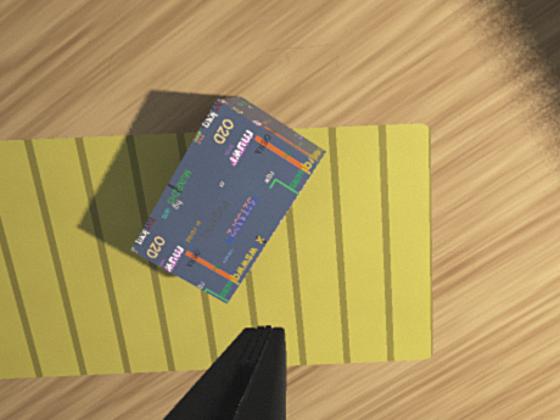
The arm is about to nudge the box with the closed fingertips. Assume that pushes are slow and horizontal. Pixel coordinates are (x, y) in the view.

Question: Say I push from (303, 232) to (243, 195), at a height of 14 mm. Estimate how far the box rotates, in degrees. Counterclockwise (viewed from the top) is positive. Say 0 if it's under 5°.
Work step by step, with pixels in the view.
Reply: In the view, it goes mostly left.
The center of mass is at (234, 197). Projected to the push's height, it's at (239, 194).
The push's line passes through the center of mass.
Pushing left, through the center of mass, slides it with almost no turn.
Answer: 0
